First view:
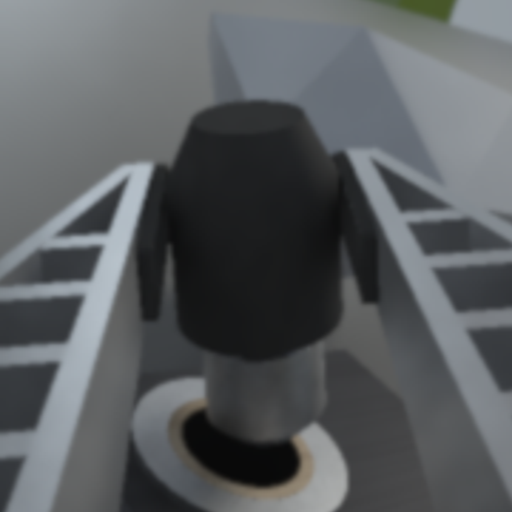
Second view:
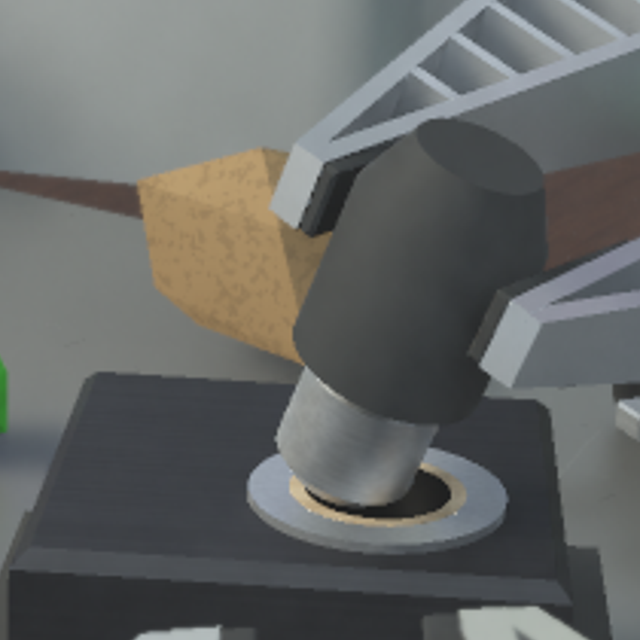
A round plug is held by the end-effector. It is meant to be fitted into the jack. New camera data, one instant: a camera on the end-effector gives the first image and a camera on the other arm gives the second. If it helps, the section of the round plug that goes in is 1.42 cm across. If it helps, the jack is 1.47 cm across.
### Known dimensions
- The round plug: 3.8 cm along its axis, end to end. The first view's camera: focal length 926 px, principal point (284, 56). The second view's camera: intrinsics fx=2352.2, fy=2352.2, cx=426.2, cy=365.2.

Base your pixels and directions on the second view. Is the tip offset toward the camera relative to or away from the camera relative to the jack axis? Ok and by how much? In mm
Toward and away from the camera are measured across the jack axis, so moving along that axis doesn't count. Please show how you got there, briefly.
The second view: tip at (336, 474), jack at (378, 489)
The first view: tip at (266, 418), jack at (241, 445)
Let g be the gap along the axis, d the offset away from the second view's camera, and s the offset to the right in the second view
s ≈ -4.2 mm
In the second view it looks 1.2 mm out along the axis: 0.92 g + 0.4 d = 1.2
In the first view it looks 1.9 mm across the axis (right is positive): 0.73 d - 0.68 s = 1.9
Solving: g = 1.9 mm, d = -1.3 mm
So: 1.3 mm toward

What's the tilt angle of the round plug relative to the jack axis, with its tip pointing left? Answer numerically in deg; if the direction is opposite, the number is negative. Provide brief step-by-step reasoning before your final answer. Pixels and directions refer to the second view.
Tip at (336, 474)
30 mm back along its center line: (448, 226)
If it were straight, that would be at (353, 183)
The difference has a component of 96.9 px right
At about 10.67 px/mm, that's 96.9 / 10.67 = 9.1 mm
Its top leans asin(9.1 / 30) = 18° that way, so its tip points left
So: 18

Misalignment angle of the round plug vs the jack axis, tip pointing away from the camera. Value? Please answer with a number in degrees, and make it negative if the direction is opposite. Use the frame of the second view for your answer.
11

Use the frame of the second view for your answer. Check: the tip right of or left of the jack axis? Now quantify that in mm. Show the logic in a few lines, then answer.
Tip at (336, 474), jack at (378, 489)
Gap along the axis ≈ 1.9 mm
Pushed straight in, it lands at (335, 492)
Its miss has a component of 42.3 px left
Scale that way ≈ 10.04 px/mm
Offset = 42.3 / 10.04 = 4.2 mm
So: 4.2 mm left
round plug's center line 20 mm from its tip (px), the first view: (257, 264)
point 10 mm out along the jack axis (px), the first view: (267, 369)
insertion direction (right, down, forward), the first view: [-0.30, 0.94, 0.18]
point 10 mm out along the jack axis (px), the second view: (384, 396)
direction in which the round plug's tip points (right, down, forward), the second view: [-0.37, 0.79, 0.49]
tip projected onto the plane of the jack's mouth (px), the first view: (262, 432)
